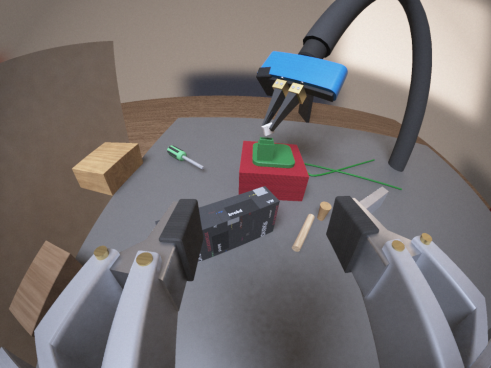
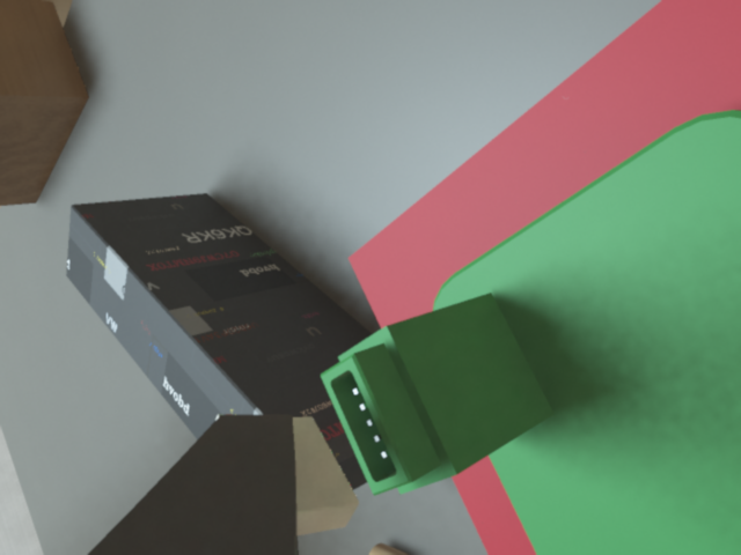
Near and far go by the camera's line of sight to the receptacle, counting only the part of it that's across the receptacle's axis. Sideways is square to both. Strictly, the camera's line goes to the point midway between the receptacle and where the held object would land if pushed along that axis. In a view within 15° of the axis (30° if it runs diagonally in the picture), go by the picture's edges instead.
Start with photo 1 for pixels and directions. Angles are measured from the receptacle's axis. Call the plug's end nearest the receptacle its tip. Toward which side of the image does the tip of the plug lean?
Right
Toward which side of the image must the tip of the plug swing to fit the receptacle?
Left
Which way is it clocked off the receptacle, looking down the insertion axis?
Counterclockwise
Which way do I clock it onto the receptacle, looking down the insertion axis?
Clockwise
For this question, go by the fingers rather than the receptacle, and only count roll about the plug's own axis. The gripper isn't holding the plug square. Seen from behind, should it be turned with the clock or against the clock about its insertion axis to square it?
It should be turned against the clock.
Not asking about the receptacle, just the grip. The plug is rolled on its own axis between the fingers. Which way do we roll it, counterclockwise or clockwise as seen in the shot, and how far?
Counterclockwise, 22°
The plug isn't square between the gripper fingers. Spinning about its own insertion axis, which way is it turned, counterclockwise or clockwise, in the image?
clockwise
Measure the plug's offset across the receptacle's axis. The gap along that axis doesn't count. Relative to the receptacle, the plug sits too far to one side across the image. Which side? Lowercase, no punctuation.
right
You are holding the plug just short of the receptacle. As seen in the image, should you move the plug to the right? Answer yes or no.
No
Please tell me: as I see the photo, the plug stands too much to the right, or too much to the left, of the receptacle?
Too much to the right
